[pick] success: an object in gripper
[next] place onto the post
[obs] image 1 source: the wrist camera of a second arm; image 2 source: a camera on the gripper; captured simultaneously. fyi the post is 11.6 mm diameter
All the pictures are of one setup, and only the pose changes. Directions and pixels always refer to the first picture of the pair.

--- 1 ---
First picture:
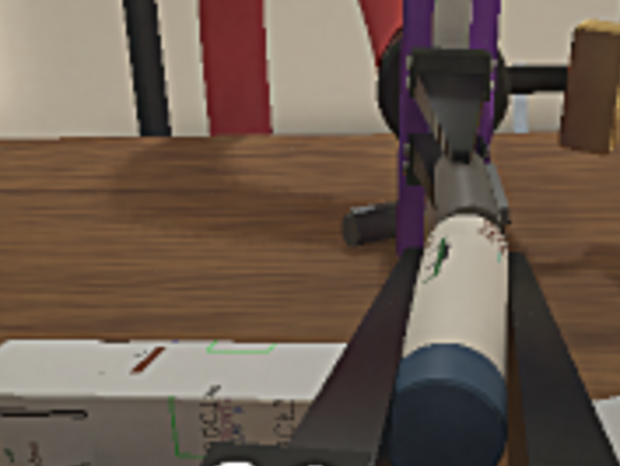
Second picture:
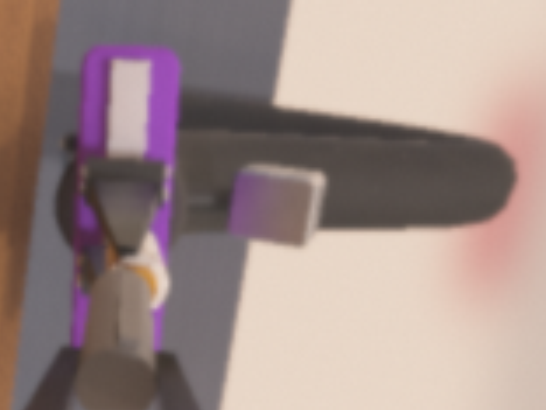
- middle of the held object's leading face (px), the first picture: (471, 238)
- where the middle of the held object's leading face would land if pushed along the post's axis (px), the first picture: (470, 248)

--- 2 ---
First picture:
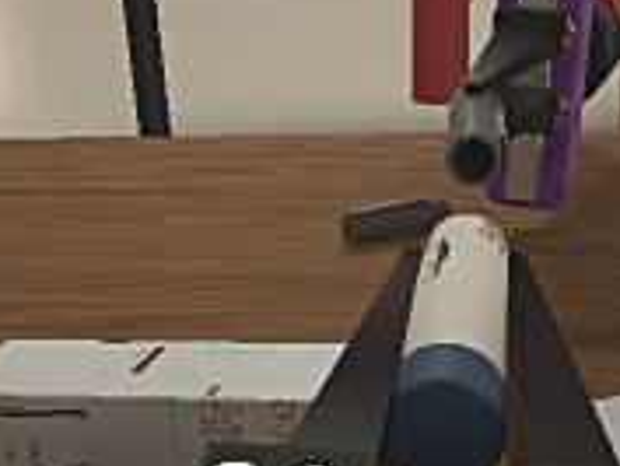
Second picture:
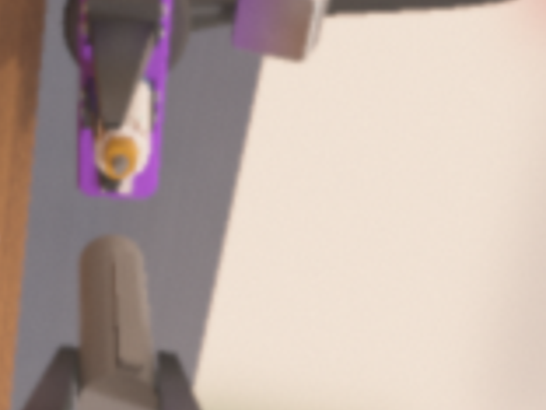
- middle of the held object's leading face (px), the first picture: (473, 160)
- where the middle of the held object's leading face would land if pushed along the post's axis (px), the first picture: (462, 228)
